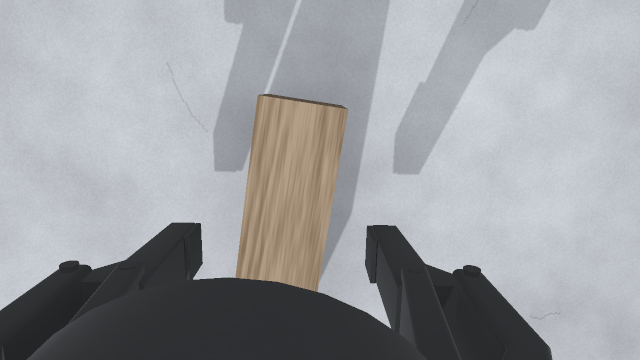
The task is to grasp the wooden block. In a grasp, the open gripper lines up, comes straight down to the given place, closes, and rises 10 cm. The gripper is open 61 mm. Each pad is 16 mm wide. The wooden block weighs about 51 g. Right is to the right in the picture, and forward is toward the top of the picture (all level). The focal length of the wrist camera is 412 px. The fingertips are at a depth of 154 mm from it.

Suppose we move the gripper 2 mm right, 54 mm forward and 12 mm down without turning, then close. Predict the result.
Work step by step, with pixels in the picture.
Open fingertips: (207, 93) and (371, 97)
Their height above the table: 11 mm
Way in: clear.
The fingers overlap it by 21 mm from their tips.
Width at the pads: 29 mm
Once gripped, the pads press on it head-on.
Weight: about 51 g
Center of mass: (287, 217), 43 mm horizontally from the middle of where it's gripped
The pads can hold that.
Answer: It's held firmly, and lifts cleanly.

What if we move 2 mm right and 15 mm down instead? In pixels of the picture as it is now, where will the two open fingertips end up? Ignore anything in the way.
(215, 229) and (364, 231)
